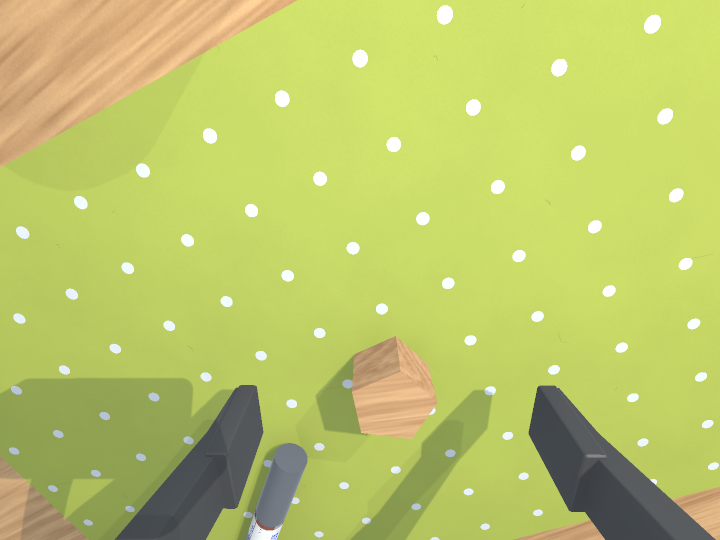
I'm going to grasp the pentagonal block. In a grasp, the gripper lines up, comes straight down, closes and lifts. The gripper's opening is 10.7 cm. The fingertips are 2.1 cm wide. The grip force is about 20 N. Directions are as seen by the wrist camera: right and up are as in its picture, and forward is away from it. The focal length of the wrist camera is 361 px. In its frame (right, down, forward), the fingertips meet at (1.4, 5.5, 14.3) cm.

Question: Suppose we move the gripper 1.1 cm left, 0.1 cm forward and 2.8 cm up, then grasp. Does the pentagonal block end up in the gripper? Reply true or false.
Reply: false
